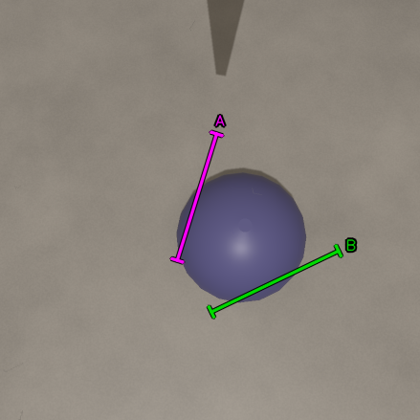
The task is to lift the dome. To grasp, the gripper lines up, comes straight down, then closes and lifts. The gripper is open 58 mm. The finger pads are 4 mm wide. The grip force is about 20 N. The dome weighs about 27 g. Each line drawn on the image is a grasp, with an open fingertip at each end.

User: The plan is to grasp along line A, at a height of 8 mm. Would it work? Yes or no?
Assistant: No
